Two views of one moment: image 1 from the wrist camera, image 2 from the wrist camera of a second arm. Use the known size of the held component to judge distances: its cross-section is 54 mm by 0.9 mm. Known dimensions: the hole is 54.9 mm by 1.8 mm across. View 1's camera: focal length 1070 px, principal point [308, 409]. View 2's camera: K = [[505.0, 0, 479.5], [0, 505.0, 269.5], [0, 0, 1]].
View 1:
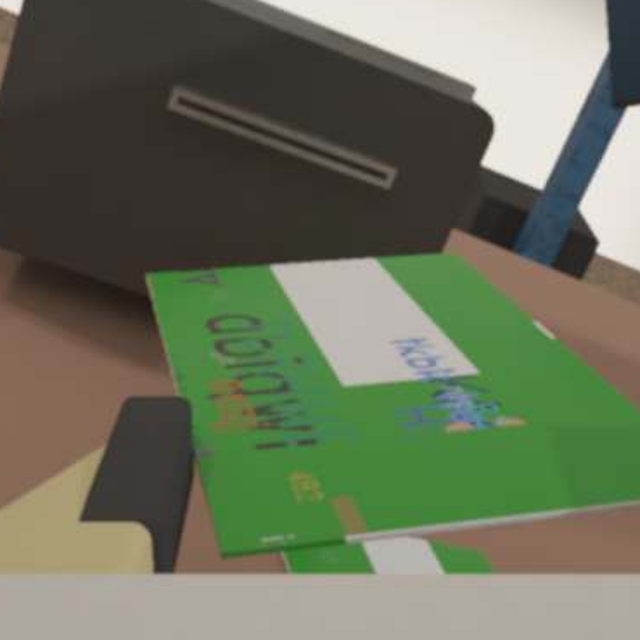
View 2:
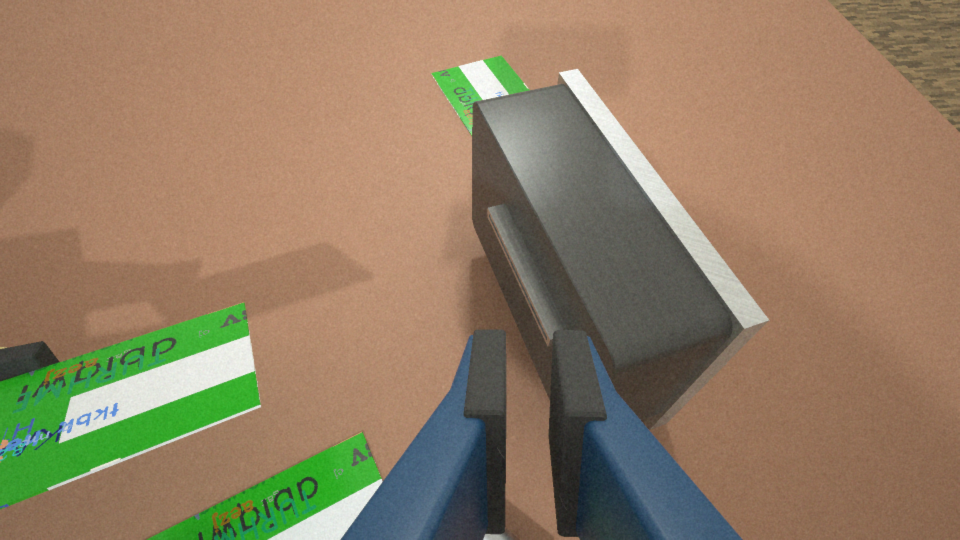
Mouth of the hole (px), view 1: [284, 139]
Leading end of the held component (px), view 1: [305, 265]
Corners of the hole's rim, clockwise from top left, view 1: [180, 97], [386, 173], [383, 180], [178, 104]
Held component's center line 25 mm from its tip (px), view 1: [341, 315]
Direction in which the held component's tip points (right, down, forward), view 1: [-0.22, -0.42, 0.88]
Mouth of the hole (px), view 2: [515, 272]
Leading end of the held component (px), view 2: [251, 347]
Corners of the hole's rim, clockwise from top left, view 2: [489, 214], [546, 336], [545, 338], [489, 218]
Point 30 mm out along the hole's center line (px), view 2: [432, 295]
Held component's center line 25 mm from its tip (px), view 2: [166, 378]
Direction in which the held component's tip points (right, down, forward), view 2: [0.89, -0.32, 0.31]
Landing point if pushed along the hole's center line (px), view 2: [513, 274]
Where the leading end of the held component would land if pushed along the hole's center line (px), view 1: [275, 149]

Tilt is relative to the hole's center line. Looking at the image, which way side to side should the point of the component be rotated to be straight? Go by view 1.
Right

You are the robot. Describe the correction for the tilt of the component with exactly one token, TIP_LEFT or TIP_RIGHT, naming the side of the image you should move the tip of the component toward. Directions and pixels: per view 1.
TIP_RIGHT

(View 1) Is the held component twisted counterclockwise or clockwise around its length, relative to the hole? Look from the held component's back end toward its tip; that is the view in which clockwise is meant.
Counterclockwise

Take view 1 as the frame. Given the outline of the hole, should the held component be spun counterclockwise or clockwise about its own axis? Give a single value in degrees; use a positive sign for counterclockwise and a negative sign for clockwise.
-21

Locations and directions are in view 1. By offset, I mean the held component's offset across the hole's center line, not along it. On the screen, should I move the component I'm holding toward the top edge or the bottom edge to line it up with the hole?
top

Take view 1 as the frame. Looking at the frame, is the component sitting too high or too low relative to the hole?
Too low

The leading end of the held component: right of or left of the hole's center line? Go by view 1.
Left

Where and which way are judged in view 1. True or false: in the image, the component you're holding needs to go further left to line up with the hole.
False

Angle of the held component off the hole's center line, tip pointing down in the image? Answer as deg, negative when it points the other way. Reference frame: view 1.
1

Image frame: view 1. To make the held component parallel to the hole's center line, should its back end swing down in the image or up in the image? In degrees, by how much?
1 deg down

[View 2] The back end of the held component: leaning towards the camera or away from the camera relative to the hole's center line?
Towards

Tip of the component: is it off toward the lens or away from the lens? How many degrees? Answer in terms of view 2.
Away from the lens, 7°
